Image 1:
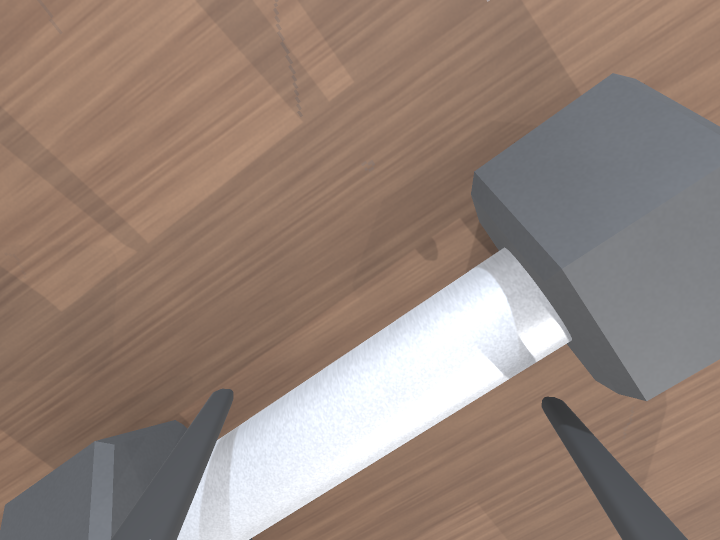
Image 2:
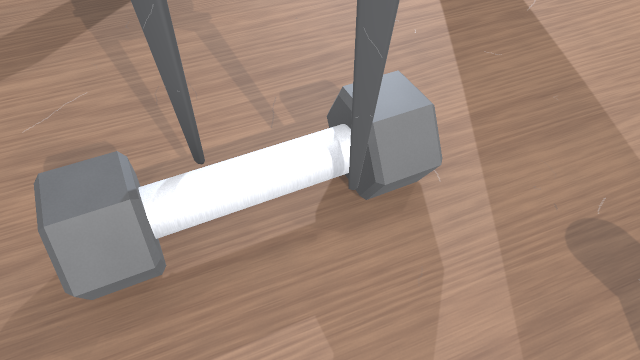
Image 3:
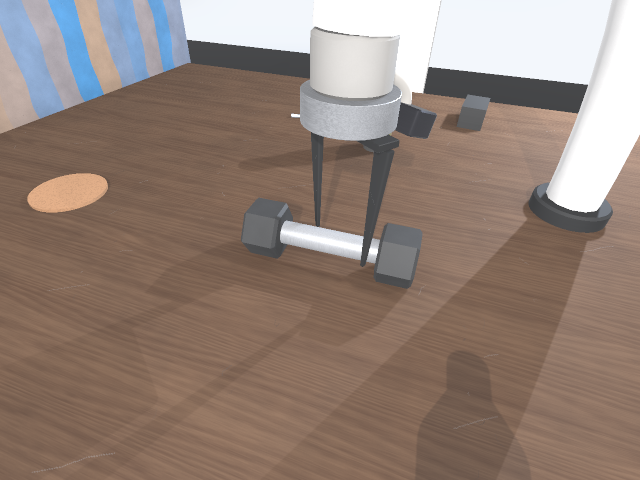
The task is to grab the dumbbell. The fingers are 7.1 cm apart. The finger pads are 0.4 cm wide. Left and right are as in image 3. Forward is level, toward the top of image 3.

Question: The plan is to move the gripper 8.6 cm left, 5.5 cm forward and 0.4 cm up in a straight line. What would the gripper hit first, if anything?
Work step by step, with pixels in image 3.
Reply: Path of the gripper's tip: (338, 244) to (259, 208)
Height above the table: 2.6 cm to 3.0 cm
After 3.4 cm, a finger hits the dumbbell at (291, 214).
Answer: The dumbbell
